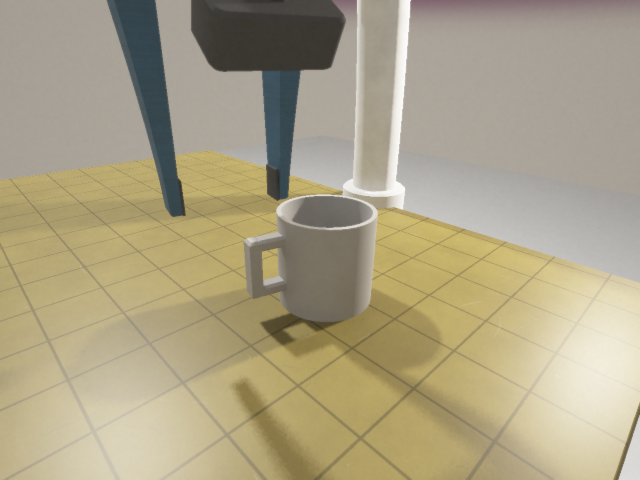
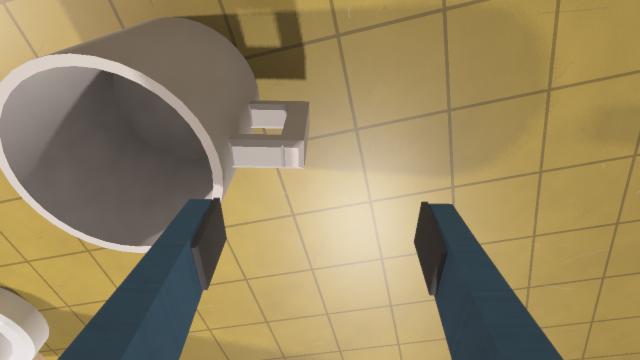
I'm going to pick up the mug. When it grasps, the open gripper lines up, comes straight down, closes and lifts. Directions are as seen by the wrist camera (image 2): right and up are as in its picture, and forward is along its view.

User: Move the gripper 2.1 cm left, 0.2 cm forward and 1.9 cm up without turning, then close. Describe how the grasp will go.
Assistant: The fingers miss it, and close on air.
